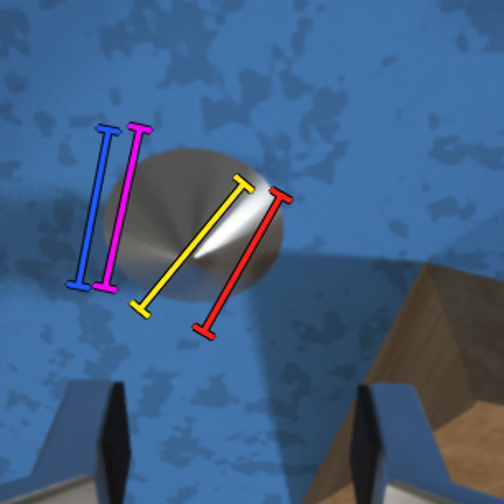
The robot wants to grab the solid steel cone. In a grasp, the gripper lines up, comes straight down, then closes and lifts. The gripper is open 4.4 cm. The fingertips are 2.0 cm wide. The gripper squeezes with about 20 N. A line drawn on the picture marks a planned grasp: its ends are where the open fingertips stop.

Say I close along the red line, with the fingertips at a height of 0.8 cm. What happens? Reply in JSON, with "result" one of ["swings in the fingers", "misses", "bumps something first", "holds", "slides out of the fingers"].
{"result": "slides out of the fingers"}
